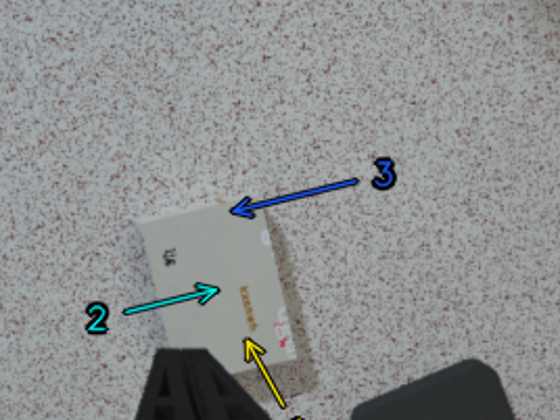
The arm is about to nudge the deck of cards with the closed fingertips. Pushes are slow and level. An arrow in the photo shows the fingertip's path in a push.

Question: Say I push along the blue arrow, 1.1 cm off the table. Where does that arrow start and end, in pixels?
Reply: From (355, 181) to (233, 211)

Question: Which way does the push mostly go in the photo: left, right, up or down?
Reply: left

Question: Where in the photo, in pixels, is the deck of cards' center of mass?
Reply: (216, 287)

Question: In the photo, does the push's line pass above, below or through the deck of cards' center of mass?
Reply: Above it

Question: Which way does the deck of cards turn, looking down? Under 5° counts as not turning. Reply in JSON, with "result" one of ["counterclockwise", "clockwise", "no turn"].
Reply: {"result": "counterclockwise"}
